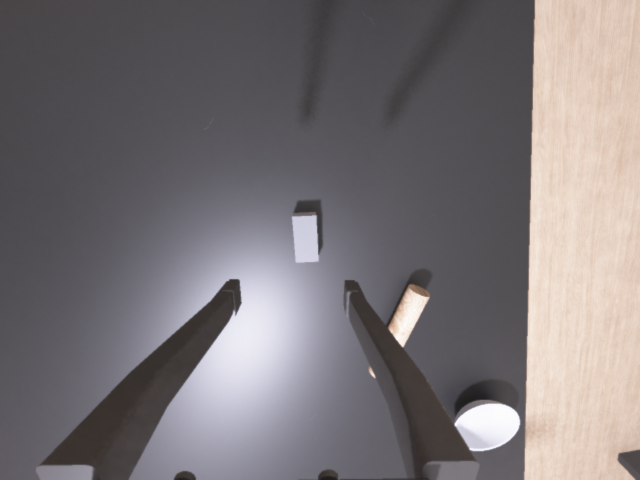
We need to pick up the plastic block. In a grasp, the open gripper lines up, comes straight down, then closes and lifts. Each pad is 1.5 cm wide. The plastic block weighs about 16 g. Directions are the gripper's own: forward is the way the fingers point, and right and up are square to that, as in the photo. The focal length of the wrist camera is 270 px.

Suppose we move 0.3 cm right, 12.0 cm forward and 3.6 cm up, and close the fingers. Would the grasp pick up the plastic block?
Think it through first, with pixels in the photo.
Open fingertips: (271, 198) and (335, 199)
Their height above the table: 0.5 cm
Way in: clear.
Between the pads: nothing. They close 0.7 cm to the side of it.
Answer: No.
